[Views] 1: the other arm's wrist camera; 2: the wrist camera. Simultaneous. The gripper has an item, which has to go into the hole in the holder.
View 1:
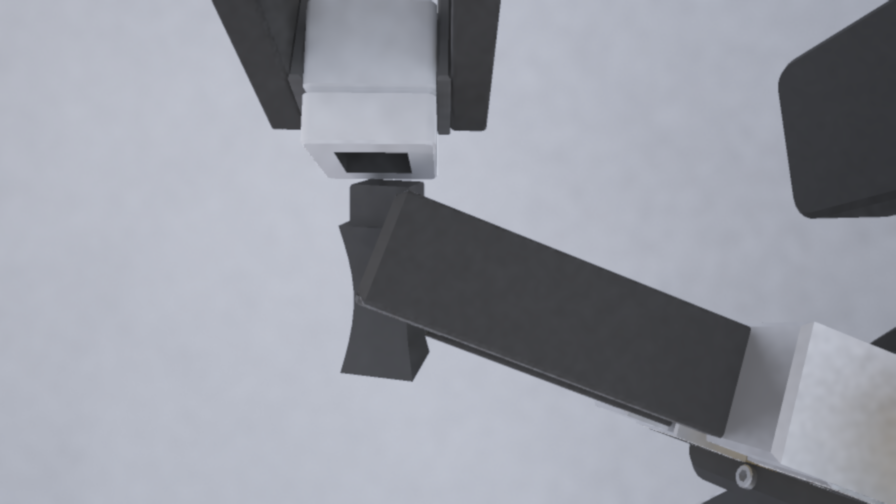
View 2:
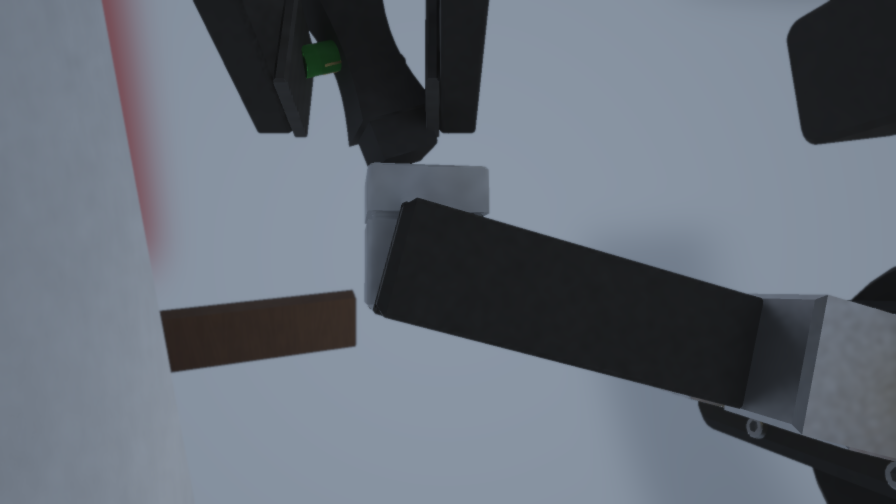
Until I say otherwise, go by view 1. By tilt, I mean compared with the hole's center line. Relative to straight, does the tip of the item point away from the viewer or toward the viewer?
toward

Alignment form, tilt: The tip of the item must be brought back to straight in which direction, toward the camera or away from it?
The tip must be brought back 22° away from the camera.

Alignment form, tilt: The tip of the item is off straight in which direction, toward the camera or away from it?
The tip is off straight by 22° toward the camera.

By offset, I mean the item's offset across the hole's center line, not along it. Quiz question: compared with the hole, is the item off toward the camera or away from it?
Away from it

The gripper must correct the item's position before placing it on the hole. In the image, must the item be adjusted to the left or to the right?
To the left

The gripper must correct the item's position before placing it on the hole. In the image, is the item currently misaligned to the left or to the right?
To the right
